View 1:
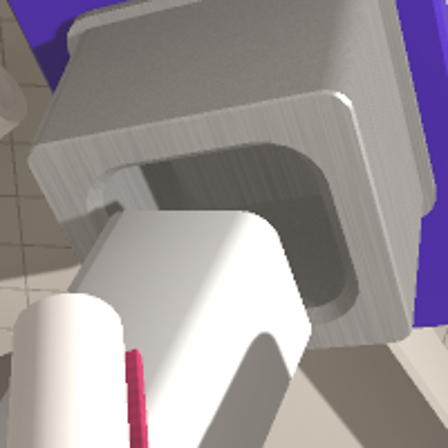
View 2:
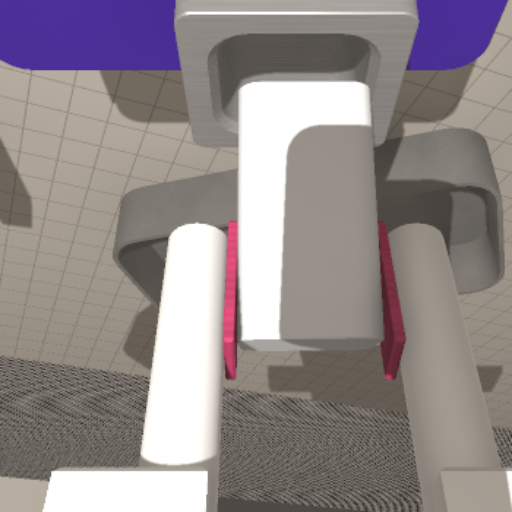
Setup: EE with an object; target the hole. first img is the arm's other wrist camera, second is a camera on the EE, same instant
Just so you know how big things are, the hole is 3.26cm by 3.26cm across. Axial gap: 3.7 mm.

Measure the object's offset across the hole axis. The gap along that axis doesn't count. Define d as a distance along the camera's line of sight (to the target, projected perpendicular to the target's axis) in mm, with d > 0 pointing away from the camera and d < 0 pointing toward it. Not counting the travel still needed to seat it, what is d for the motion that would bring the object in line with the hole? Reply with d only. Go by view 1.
-2.7
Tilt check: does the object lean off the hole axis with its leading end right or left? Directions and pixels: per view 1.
right
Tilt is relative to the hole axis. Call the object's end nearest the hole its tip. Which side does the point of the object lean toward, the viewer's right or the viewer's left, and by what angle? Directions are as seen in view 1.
The viewer's right, 10°
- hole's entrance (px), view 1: (222, 249)
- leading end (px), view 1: (209, 277)
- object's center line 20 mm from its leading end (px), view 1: (158, 378)
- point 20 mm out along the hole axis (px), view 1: (197, 347)
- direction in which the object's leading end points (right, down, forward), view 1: [0.43, -0.75, 0.50]
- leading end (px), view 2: (301, 108)
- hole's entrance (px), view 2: (292, 90)
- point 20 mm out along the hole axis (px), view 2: (294, 167)
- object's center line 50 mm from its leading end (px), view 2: (307, 337)
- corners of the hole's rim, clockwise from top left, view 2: (214, 40), (376, 40), (356, 131), (223, 131)
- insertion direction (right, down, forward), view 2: [0.00, -0.87, 0.49]
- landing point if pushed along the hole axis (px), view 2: (301, 95)
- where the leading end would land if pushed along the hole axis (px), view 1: (214, 260)
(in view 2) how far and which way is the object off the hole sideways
2.0 mm right
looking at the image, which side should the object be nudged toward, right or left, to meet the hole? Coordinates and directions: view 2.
left
